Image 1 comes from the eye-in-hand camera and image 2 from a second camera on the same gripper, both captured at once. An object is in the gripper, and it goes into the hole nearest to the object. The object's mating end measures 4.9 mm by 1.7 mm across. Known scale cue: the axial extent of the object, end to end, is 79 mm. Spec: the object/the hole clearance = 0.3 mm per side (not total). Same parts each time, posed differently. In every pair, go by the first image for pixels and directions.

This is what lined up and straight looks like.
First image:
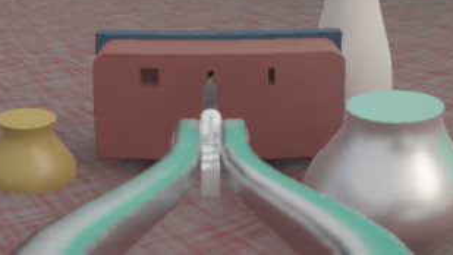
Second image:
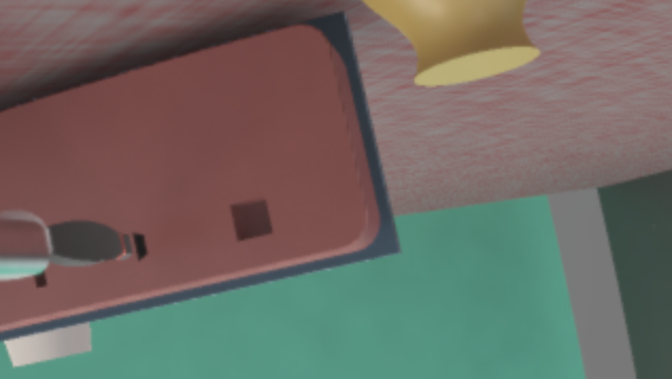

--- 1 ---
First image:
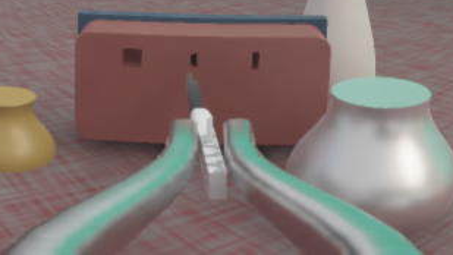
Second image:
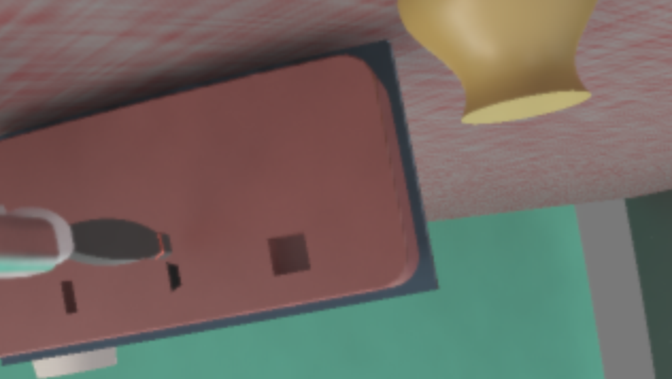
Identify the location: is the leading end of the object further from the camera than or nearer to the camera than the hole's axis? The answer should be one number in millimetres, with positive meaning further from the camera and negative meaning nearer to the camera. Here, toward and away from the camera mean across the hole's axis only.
5.4

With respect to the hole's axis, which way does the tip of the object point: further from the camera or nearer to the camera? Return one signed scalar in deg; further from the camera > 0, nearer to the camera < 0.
-1.3

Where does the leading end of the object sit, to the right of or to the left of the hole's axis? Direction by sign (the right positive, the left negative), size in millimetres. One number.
-1.6
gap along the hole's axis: 5.3 mm
